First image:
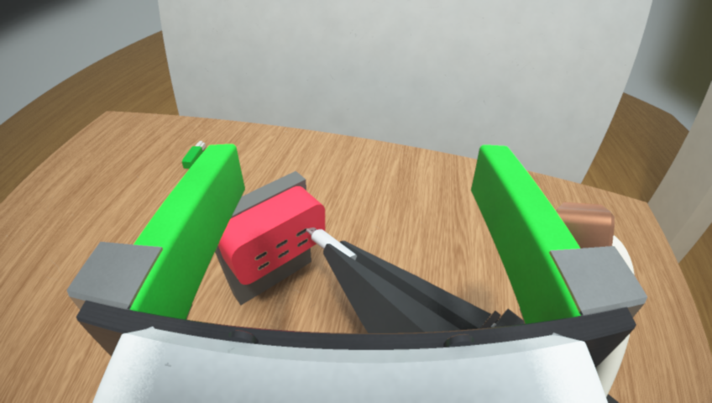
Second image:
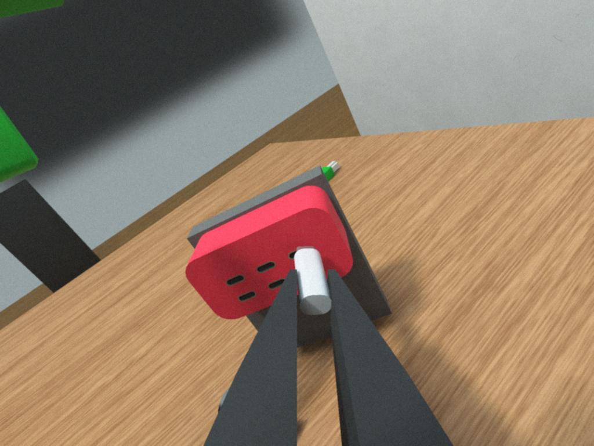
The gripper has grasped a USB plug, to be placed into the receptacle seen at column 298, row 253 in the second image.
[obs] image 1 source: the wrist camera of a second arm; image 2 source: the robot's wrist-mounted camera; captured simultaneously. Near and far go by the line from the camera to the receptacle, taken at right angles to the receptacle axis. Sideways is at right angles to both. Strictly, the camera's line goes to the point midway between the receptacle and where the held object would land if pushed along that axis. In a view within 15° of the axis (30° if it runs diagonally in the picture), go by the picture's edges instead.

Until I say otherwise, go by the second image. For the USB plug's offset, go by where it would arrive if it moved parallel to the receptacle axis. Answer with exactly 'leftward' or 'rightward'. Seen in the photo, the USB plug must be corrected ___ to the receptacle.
leftward

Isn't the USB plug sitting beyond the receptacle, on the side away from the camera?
No

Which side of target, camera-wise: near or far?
Near.

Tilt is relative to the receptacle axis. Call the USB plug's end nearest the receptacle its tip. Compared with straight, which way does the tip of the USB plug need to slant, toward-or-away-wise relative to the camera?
Toward the camera

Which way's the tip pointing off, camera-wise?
Away from the camera.

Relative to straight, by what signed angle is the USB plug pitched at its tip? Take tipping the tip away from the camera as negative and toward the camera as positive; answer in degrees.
-3°

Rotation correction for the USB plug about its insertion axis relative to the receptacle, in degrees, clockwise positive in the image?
-27

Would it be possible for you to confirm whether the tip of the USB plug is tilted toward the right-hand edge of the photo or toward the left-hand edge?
It is tilted toward the left-hand edge.

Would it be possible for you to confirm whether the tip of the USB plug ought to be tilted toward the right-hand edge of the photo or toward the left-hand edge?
It ought to be tilted toward the right-hand edge.
